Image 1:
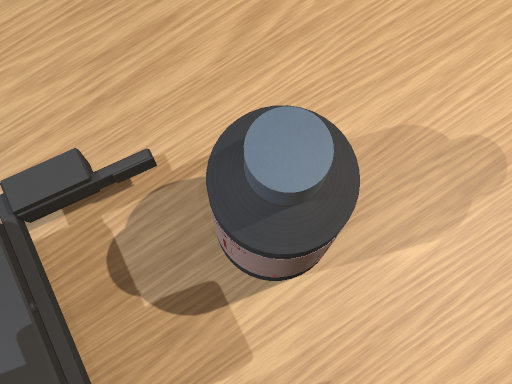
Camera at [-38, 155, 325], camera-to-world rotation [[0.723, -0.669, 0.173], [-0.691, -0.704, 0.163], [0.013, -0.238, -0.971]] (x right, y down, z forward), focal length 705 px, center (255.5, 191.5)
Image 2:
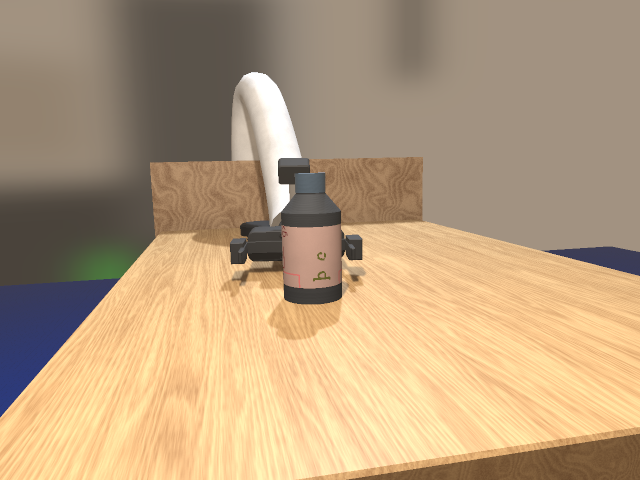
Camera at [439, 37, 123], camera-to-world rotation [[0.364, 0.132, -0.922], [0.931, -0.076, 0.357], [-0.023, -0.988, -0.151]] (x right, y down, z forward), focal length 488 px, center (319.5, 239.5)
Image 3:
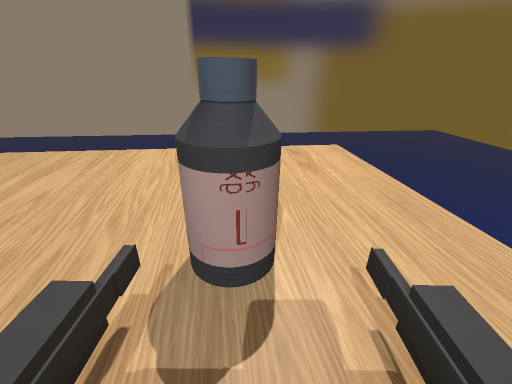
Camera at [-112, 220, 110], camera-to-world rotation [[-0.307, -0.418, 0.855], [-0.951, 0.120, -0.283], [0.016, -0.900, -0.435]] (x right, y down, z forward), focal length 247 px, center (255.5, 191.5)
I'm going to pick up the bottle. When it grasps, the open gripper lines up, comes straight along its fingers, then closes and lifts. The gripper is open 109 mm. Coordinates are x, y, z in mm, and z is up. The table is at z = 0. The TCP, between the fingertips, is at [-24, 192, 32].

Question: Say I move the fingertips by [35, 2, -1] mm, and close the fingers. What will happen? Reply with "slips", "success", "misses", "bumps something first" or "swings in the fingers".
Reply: success

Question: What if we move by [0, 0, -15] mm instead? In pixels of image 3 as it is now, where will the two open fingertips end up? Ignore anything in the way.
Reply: [143, 277] and [362, 280]

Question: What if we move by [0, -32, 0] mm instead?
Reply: [207, 242] and [420, 245]

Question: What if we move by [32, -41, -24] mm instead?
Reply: [215, 240] and [377, 242]

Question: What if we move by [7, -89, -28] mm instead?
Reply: [296, 255] and [463, 257]
